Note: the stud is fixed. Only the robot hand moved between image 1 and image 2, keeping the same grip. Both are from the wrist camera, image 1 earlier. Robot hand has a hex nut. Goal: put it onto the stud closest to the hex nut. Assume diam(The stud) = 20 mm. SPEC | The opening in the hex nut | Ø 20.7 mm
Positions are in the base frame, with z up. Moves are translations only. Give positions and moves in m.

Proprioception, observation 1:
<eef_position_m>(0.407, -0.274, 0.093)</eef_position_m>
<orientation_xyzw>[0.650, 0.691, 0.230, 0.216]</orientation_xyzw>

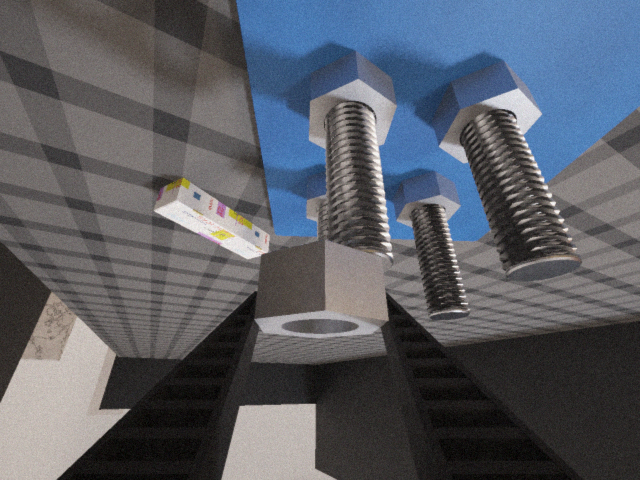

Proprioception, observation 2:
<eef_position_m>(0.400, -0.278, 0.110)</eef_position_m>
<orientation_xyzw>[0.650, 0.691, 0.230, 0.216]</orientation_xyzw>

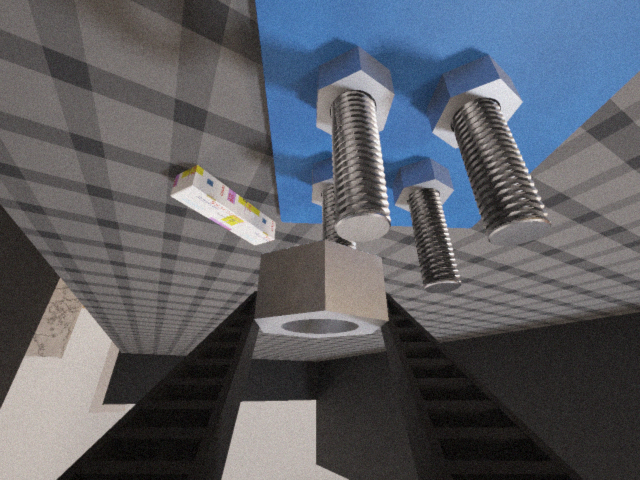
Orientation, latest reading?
[0.650, 0.691, 0.230, 0.216]
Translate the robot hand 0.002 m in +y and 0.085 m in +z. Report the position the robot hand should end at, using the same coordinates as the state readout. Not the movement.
(0.400, -0.276, 0.195)
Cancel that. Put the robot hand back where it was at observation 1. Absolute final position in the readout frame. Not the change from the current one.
(0.407, -0.274, 0.093)
